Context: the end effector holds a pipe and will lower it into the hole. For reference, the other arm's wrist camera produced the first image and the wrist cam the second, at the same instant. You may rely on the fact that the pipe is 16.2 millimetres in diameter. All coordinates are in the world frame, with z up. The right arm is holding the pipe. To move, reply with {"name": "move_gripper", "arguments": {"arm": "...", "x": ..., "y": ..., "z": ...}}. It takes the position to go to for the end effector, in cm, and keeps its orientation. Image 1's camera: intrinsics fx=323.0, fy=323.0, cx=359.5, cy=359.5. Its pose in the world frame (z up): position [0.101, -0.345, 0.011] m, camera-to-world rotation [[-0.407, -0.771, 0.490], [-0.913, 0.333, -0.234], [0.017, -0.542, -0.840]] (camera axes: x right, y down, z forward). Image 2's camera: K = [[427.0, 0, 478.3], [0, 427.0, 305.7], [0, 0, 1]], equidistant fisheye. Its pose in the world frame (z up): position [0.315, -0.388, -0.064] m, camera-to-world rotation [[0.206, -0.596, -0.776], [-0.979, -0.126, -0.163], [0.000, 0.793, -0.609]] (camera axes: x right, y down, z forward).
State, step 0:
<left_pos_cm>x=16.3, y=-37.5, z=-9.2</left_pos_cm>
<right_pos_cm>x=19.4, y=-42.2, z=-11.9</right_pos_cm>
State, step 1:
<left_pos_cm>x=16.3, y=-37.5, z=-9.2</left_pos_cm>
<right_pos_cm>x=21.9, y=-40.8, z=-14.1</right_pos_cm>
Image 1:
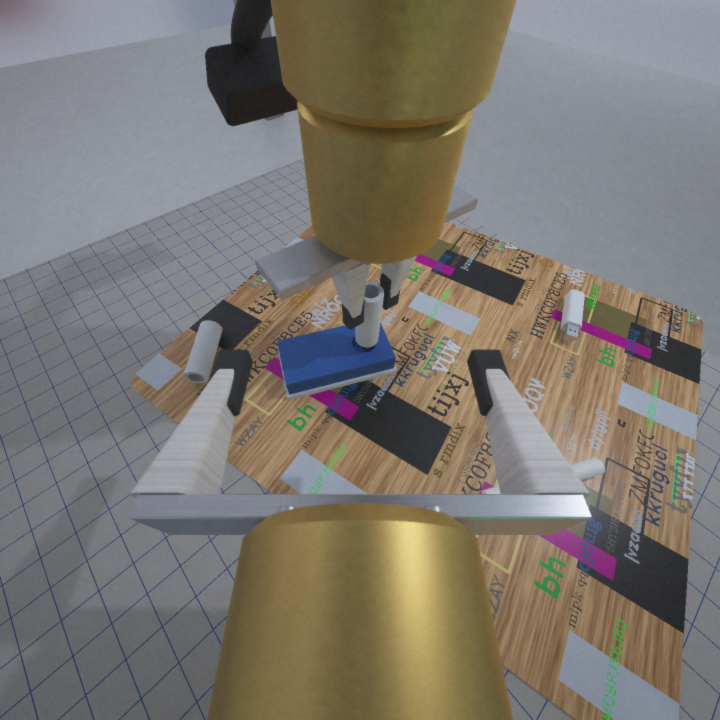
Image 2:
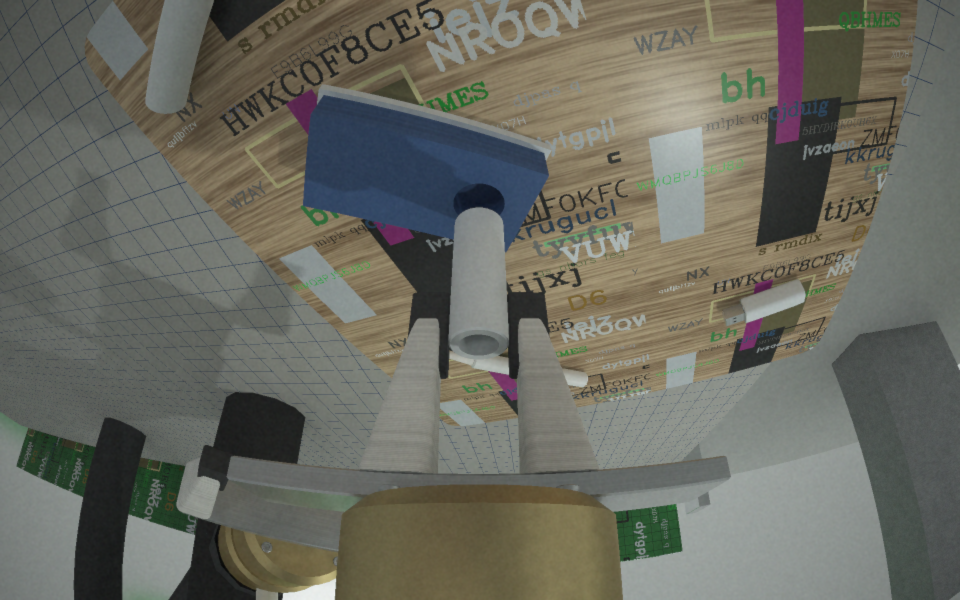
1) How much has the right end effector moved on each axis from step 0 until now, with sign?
x=2.5, y=1.4, z=-2.2
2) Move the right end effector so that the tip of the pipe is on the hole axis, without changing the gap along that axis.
{"name": "move_gripper", "arguments": {"arm": "right", "x": 22.2, "y": -40.7, "z": -14.1}}
